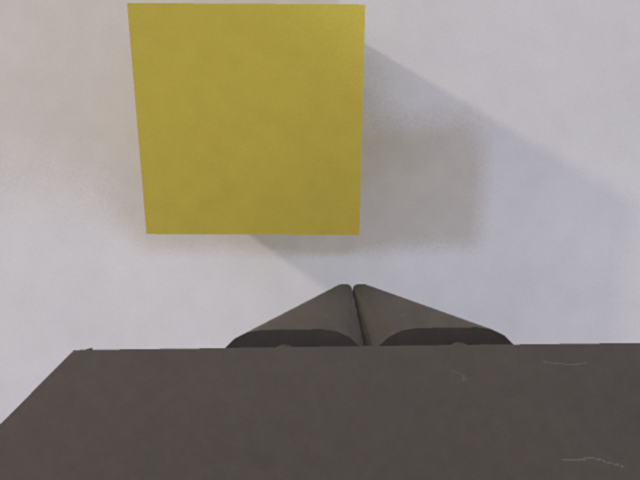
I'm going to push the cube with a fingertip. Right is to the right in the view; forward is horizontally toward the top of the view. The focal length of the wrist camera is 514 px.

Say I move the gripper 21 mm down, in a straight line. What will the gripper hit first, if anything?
Nothing
